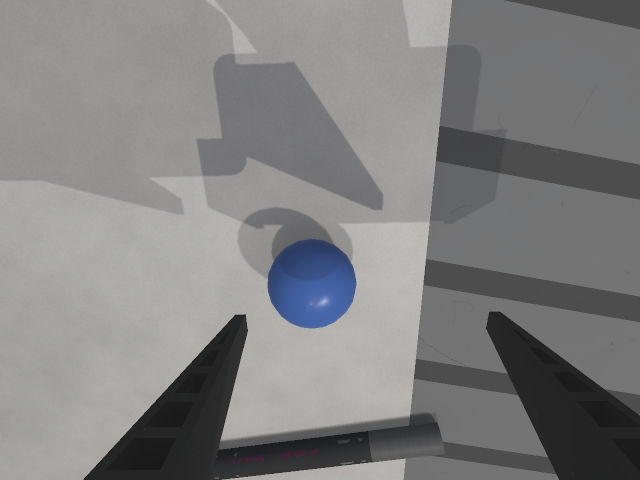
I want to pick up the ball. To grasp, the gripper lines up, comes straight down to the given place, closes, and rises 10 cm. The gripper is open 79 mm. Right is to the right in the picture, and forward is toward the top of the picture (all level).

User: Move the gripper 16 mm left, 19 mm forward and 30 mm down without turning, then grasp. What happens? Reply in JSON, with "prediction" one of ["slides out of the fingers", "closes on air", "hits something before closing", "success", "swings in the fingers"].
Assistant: {"prediction": "closes on air"}

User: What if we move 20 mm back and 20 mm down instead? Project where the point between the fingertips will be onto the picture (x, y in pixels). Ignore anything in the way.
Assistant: (358, 331)

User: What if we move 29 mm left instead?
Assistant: (279, 320)

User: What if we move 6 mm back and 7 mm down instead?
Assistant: (363, 323)

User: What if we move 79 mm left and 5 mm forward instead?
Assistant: (125, 305)

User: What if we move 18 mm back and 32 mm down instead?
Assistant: (357, 310)

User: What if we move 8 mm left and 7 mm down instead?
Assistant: (341, 308)
